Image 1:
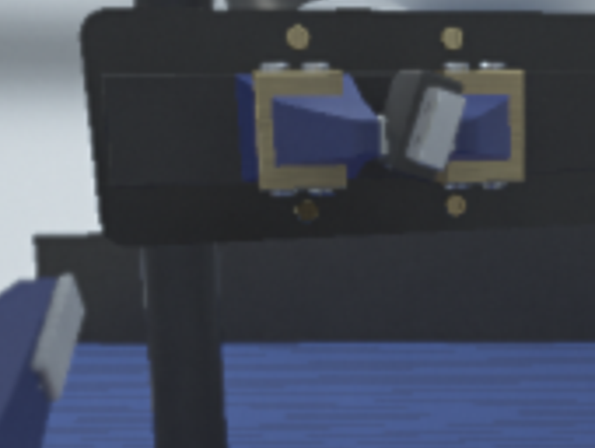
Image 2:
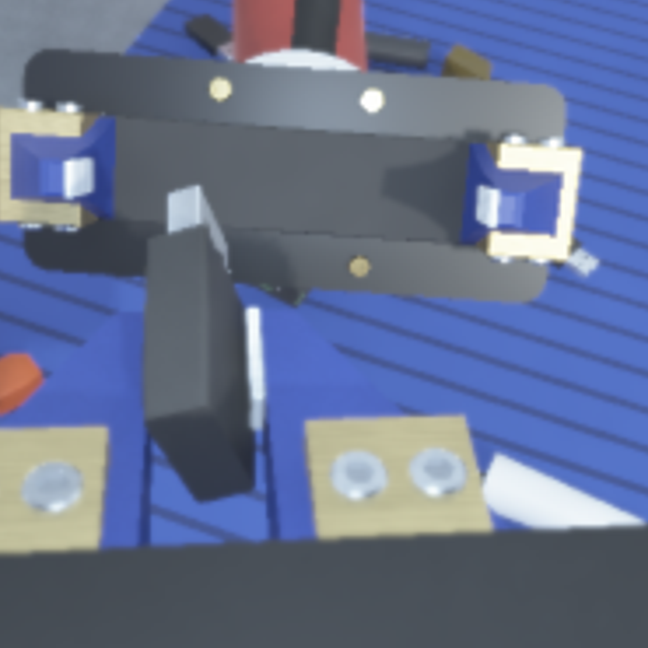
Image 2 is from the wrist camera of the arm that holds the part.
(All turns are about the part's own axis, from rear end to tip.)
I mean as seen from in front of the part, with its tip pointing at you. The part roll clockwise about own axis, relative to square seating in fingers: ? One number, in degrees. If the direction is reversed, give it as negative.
19.5
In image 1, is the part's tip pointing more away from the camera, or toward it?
Toward
